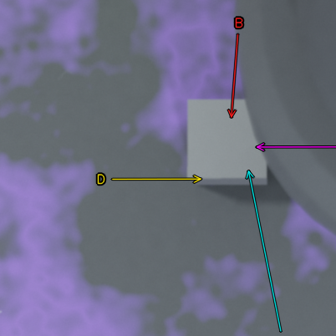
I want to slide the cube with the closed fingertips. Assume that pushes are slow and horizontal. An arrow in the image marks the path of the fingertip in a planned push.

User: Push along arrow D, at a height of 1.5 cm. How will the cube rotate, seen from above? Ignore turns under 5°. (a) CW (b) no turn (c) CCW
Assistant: c

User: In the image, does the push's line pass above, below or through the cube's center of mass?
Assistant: Below it

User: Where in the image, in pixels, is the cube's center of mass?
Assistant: [229, 144]

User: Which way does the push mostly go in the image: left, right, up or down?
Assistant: right

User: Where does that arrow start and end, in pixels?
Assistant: From [112, 179] to [200, 179]
